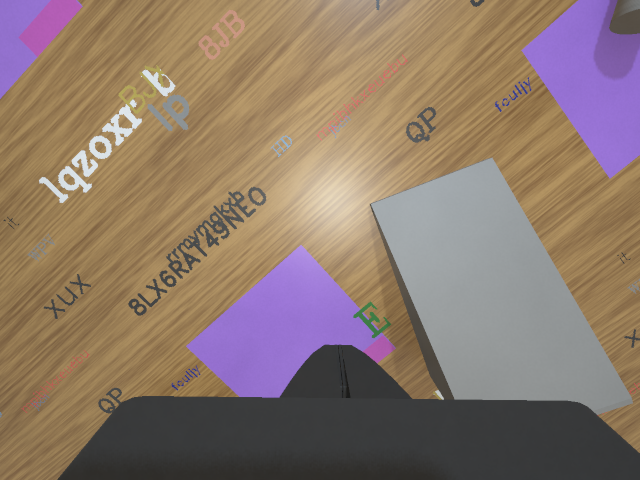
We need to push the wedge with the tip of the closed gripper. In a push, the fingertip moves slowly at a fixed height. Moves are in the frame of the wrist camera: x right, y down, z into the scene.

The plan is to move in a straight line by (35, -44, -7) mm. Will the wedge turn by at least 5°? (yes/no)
yes
